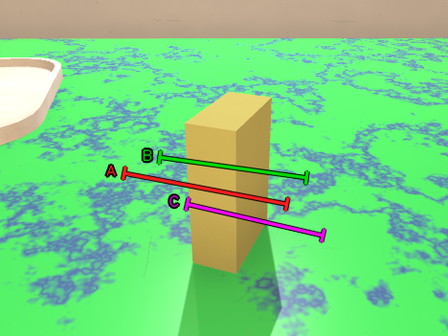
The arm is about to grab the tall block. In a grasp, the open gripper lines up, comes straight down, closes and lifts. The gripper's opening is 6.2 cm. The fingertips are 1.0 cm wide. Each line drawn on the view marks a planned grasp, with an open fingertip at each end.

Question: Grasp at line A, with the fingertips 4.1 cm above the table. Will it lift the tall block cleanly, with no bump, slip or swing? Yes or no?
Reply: No
